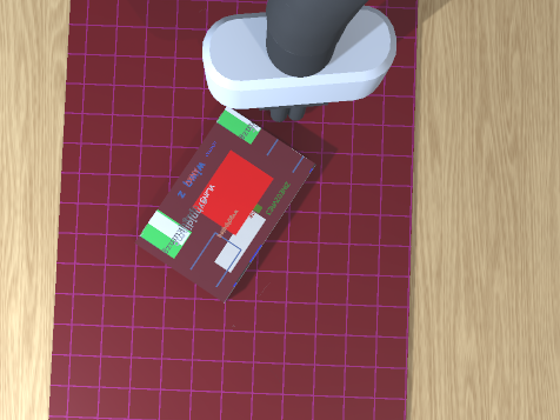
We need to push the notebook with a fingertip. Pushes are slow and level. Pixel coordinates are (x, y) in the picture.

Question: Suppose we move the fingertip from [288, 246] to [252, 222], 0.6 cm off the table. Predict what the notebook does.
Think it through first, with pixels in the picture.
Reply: In the picture, it goes mostly left.
The center of mass is at [225, 204].
The push's line passes through the center of mass.
Pushing left, through the center of mass, slides it with almost no turn.
Answer: It slides along with almost no turn.
